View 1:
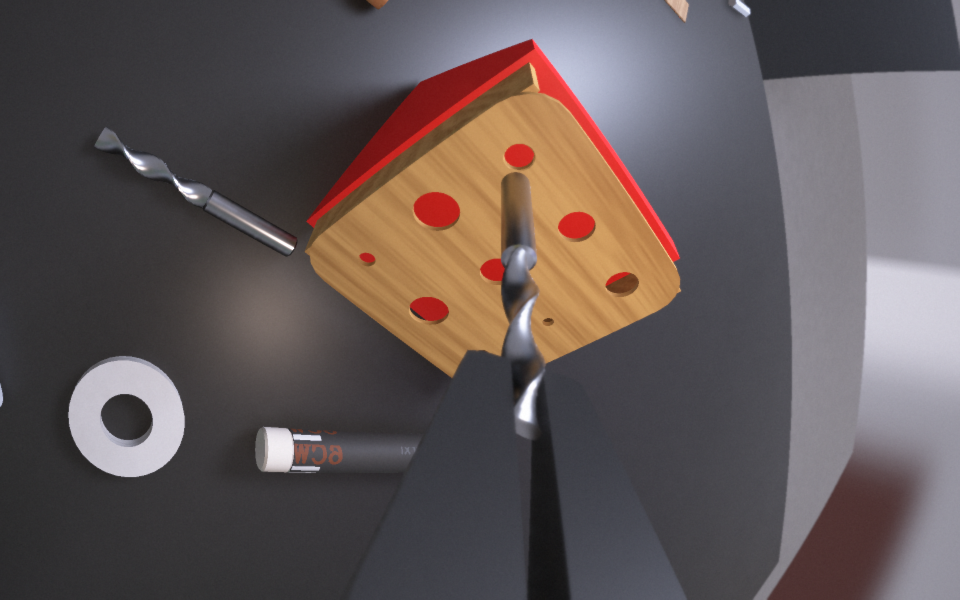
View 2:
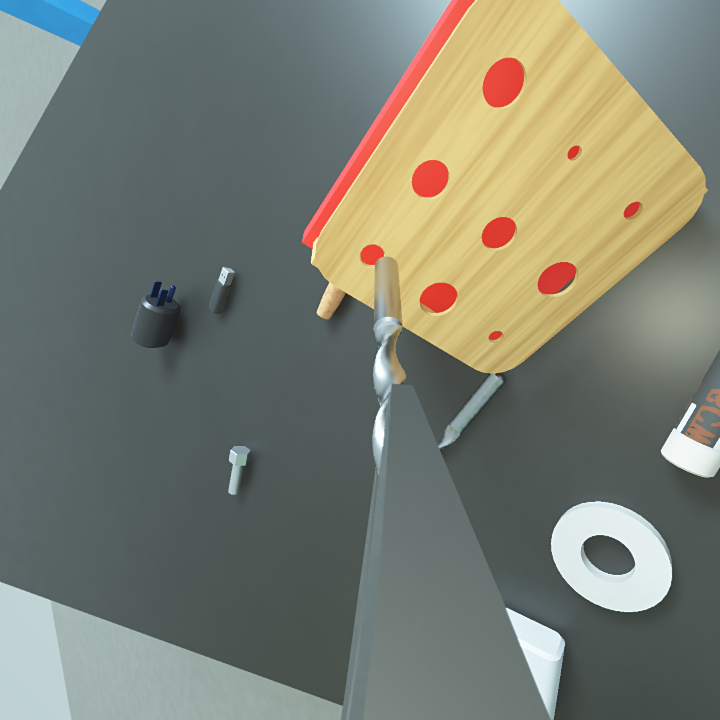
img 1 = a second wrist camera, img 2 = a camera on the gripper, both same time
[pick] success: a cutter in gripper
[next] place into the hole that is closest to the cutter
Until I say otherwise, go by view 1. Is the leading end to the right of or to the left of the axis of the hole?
Left

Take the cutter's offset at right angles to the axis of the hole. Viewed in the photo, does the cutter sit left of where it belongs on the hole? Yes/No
Yes

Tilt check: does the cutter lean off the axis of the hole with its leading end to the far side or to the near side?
Far side

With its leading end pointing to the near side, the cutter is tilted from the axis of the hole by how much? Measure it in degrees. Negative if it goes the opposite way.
-4

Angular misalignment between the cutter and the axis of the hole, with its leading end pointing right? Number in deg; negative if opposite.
1

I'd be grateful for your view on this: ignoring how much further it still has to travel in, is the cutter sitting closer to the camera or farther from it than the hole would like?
farther
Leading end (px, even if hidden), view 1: [515, 183]
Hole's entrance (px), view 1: [519, 157]
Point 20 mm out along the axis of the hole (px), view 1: [522, 192]
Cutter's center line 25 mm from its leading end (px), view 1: [517, 228]
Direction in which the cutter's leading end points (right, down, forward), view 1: [0.03, -0.65, 0.76]
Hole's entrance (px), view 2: [372, 256]
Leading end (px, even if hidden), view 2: [386, 266]
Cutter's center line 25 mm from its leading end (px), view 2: [387, 303]
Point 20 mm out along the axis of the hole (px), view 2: [375, 281]
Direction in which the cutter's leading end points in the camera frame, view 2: [0.03, -0.65, 0.76]
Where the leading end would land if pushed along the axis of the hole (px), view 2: [384, 256]
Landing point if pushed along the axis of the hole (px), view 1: [514, 169]
